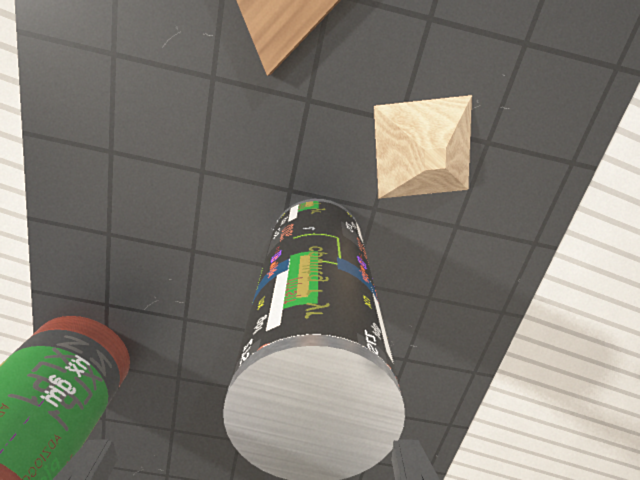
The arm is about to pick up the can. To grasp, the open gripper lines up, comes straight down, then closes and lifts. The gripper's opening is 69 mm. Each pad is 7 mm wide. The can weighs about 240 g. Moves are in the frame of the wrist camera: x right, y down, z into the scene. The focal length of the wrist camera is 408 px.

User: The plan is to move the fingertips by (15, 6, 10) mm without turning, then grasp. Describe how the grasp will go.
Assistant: The fingers miss it, and close on air.

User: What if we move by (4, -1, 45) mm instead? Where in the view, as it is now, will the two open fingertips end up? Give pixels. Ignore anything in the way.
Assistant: (189, 382) and (380, 382)
